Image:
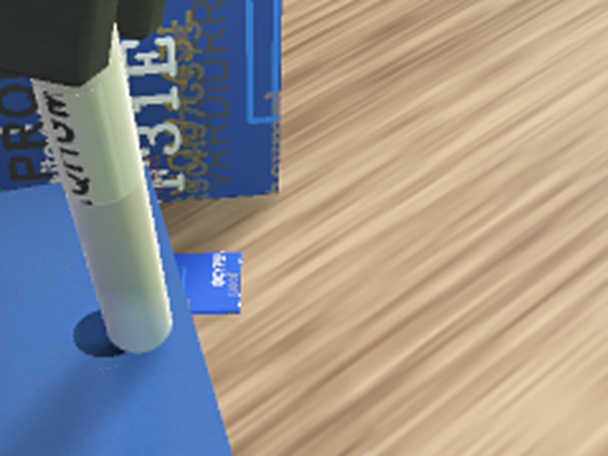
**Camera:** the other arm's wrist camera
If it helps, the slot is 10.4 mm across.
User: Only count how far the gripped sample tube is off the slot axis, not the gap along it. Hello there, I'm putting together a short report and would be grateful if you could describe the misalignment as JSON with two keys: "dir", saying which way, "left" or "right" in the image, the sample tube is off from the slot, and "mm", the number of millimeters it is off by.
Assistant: {"dir": "right", "mm": 5}
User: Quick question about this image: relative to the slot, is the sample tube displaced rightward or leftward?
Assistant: It's displaced rightward.
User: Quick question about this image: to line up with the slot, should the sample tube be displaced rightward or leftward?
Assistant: It should be displaced leftward.
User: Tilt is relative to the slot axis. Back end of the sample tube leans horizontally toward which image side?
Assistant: Left
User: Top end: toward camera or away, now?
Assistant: toward
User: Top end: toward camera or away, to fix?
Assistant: away
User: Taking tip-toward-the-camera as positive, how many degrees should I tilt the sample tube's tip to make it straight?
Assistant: 14 degrees
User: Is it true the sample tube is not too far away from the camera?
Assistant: Yes
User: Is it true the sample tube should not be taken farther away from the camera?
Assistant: No
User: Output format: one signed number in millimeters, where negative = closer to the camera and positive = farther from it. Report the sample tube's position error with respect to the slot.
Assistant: -1
